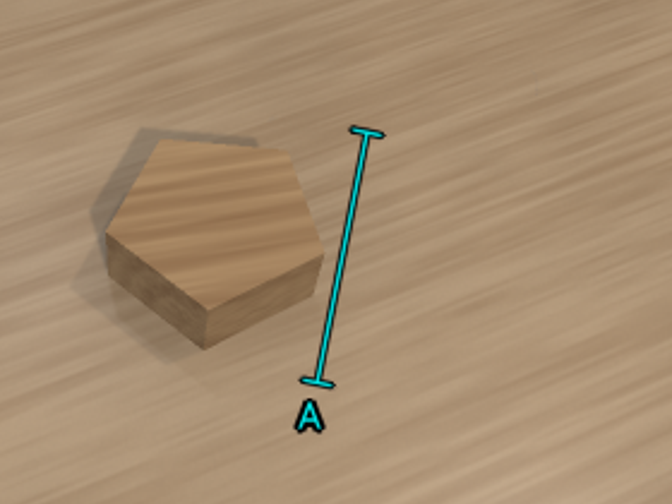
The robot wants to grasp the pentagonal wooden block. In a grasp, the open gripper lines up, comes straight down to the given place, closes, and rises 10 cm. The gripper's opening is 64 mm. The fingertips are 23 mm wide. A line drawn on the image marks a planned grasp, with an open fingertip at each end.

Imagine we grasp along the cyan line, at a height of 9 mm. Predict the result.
A finger catches its edge, and pushes it aside.
